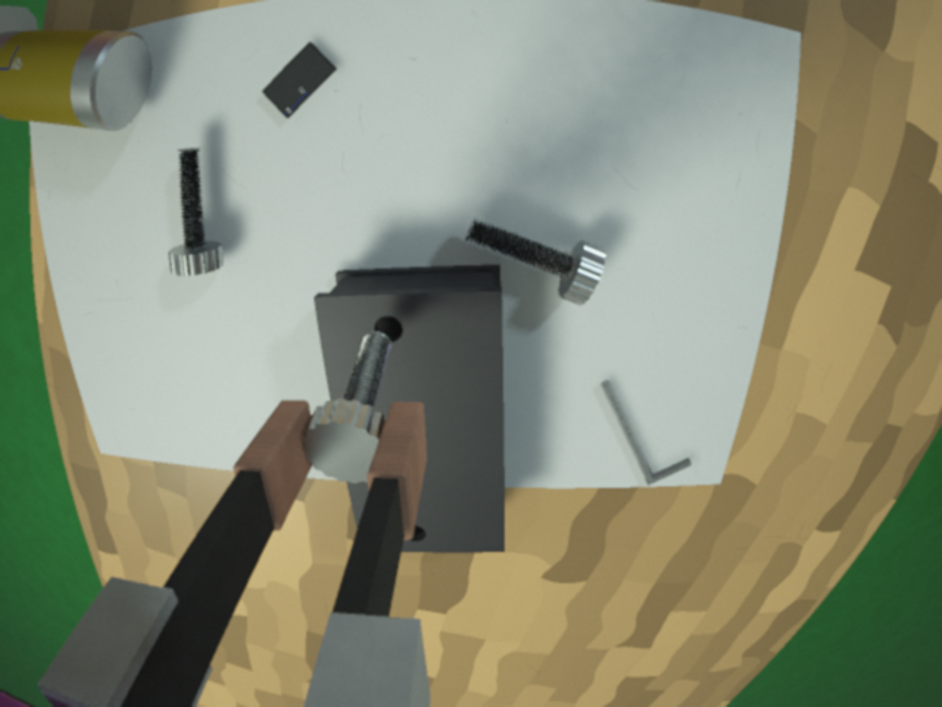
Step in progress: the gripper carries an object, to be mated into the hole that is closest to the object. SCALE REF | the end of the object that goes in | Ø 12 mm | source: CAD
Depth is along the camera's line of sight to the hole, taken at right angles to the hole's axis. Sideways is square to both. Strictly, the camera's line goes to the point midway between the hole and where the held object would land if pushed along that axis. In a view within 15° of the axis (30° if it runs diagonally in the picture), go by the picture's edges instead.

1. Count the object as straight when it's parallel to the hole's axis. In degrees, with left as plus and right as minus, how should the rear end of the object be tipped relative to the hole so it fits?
+4°

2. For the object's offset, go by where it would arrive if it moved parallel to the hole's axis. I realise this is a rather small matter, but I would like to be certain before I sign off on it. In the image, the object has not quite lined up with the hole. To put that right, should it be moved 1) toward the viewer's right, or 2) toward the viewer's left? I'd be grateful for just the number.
1

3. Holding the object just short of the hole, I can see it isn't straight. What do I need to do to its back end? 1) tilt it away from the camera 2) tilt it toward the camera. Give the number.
2

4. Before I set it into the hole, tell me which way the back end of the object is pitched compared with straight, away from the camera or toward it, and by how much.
Away from the camera by 11°

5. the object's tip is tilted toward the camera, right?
yes
